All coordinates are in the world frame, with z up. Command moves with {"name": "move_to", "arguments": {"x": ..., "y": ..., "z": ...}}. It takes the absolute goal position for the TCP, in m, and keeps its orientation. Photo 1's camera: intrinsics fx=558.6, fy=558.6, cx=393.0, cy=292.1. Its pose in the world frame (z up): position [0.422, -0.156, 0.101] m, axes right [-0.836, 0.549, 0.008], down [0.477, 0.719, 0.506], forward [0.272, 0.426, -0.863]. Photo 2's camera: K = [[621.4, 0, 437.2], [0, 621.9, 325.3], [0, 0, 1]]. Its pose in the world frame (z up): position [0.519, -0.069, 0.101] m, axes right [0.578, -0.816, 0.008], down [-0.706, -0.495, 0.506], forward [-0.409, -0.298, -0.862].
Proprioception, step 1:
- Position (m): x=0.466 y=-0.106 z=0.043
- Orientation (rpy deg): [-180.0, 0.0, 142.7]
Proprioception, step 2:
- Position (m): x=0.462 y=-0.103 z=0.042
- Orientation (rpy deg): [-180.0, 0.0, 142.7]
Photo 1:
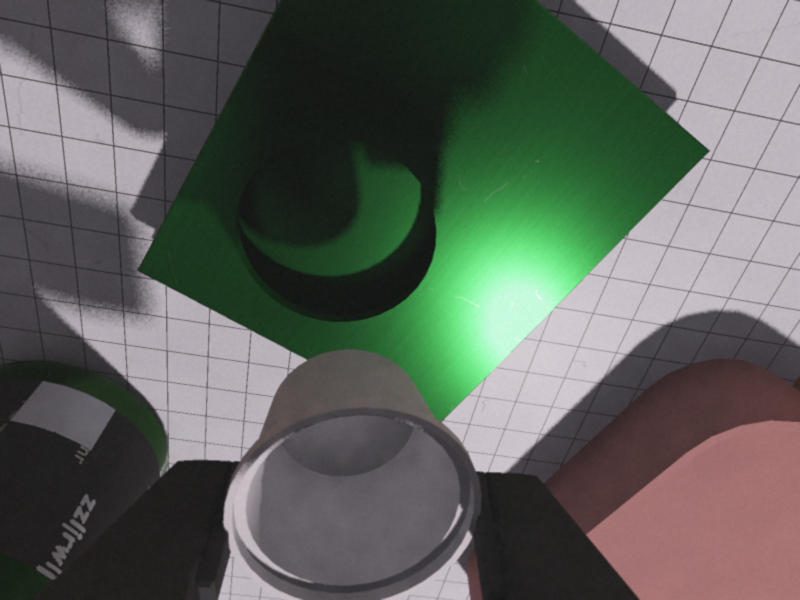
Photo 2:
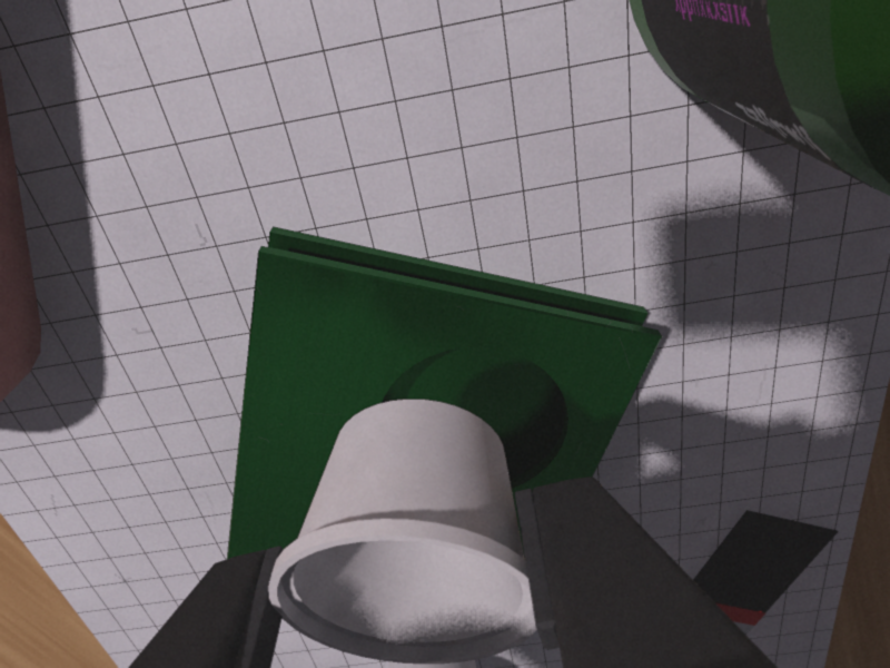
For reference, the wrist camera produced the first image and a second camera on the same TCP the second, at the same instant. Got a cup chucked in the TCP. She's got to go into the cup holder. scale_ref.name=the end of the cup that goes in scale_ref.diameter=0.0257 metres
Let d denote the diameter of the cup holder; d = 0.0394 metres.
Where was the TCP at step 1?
x=0.466 y=-0.106 z=0.043

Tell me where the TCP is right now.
x=0.462 y=-0.103 z=0.042

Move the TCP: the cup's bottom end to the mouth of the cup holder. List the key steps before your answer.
Now at x=0.462 y=-0.103 z=0.042
Move by x=-0.009 y=-0.019 z=-0.028
x: 0.462 - 0.009 = 0.453
y: -0.103 - 0.019 = -0.122
z: 0.042 - 0.028 = 0.014
Answer: {"name": "move_to", "arguments": {"x": 0.453, "y": -0.122, "z": 0.014}}
